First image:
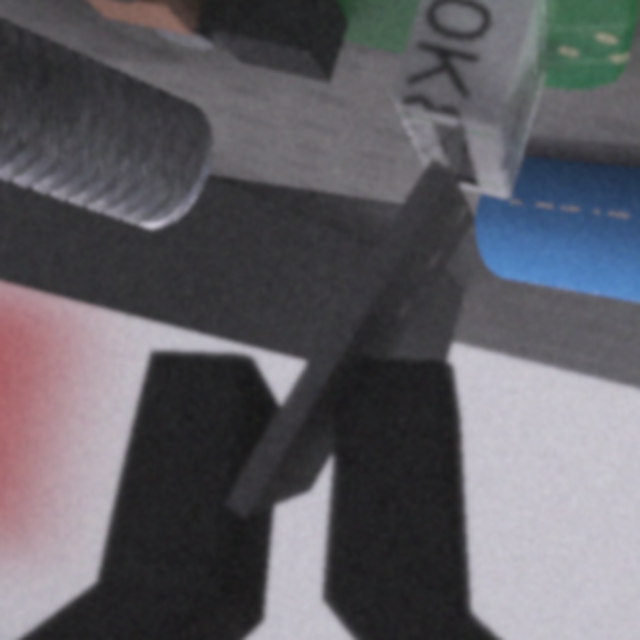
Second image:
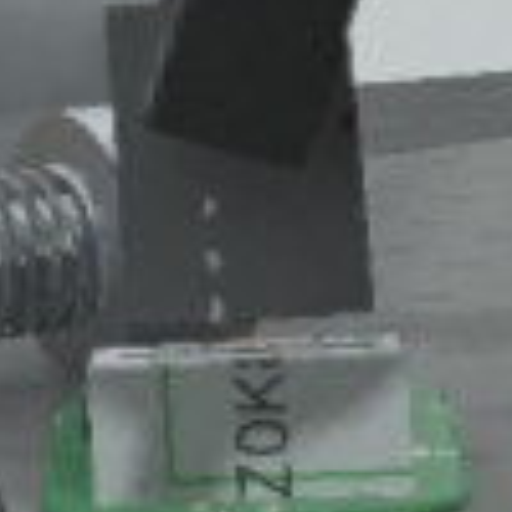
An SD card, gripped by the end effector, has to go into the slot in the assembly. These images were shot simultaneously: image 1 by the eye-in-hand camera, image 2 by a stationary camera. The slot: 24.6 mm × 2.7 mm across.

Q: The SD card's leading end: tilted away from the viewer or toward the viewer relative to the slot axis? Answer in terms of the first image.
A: Toward
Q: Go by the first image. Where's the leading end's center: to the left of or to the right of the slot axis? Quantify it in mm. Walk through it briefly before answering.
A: Leading end at [457, 190], slot at [457, 157]
Gap along the axis ≈ 3.0 mm
Pushed straight in, it lands at [466, 158]
Its miss has a component of 8.2 px to the right
Scale that way ≈ 11.18 px/mm
Offset = 8.2 / 11.18 = 0.7 mm
Answer: 0.7 mm right
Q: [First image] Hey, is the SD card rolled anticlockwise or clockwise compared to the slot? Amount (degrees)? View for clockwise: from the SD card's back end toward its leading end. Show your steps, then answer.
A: Across its leading end, its midline runs from [447, 184] to [467, 196]
Matched to the slot, that would run from [447, 184] to [467, 196]
So it's rolled about 0°
Answer: 0 degrees
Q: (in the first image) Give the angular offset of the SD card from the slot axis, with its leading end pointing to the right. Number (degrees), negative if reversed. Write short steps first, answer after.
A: Leading end at [457, 190]
30 mm back along its center line: [282, 479]
If it were straight, that would be at [368, 520]
The difference has a component of 94.4 px to the left
At about 11.26 px/mm, that's 94.4 / 11.26 = 8.4 mm
Its back end leans asin(8.4 / 30) = 16° that way, so its leading end points to the right
Answer: 16
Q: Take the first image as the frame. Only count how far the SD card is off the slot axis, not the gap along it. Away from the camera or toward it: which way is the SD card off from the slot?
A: toward
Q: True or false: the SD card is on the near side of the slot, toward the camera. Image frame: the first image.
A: True
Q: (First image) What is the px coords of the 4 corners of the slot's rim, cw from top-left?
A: [430, 119], [462, 128], [479, 187], [454, 181]
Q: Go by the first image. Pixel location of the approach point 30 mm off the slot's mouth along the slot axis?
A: [369, 483]
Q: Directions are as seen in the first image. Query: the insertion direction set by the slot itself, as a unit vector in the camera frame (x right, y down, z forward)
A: [0.25, -0.97, 0.06]
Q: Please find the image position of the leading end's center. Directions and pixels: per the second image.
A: [251, 320]
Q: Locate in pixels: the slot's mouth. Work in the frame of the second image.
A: [246, 350]
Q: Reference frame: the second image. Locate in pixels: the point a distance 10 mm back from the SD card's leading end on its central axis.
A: [242, 218]
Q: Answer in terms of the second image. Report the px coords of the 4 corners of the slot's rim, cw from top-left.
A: [120, 353], [372, 341], [373, 346], [119, 358]
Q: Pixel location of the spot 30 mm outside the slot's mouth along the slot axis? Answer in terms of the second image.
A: [228, 45]
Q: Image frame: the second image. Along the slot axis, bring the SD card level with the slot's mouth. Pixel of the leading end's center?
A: [252, 351]
